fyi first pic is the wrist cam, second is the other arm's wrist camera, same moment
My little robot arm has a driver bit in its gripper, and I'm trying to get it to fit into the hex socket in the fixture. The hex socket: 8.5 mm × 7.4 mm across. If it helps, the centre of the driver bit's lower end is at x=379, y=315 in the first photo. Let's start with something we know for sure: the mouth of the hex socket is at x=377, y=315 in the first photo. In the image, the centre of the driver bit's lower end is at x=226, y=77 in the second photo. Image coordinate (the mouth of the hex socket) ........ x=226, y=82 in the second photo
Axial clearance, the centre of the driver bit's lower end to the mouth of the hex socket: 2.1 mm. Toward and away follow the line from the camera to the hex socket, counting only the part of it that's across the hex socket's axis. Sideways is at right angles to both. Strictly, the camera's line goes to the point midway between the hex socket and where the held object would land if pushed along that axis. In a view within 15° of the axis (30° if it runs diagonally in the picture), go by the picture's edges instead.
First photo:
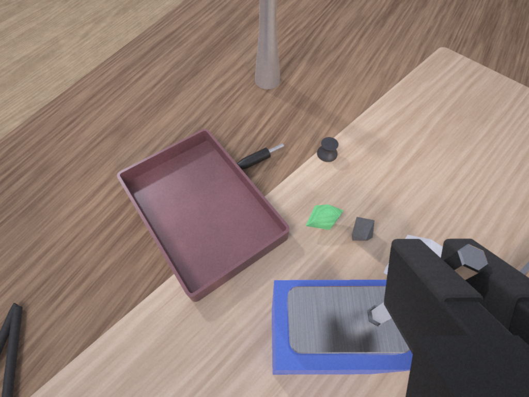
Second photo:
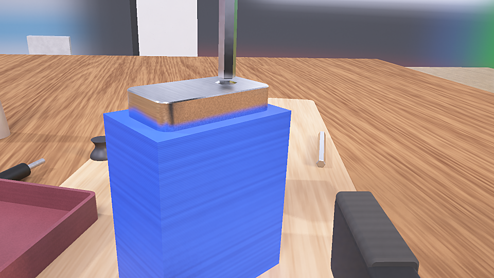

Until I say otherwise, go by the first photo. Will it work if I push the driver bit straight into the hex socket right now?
Yes. It's lined up and straight, so slide it straight in.
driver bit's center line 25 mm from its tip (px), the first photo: x=398, y=303
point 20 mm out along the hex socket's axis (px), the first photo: x=391, y=306
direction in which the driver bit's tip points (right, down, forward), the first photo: [0.00, 0.50, 0.86]
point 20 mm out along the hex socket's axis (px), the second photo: x=227, y=35
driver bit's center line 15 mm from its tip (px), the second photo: x=227, y=42
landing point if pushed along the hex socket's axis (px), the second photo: x=226, y=82
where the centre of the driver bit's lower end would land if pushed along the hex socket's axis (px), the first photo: x=377, y=315
